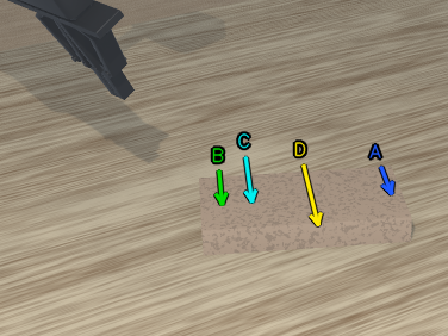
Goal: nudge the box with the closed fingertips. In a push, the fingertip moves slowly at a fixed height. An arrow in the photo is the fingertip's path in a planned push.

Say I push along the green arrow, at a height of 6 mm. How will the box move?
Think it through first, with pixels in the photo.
The push goes from [219, 171] to [222, 203].
In the photo, it goes mostly down.
The center of mass is at [301, 208]. Projected to the push's height, it's at [301, 213].
The push's line passes left of the center of mass.
Pushing down, left of the center of mass, turns it counterclockwise.
Answer: It slides, and turns counterclockwise by about 20° (seen from above).
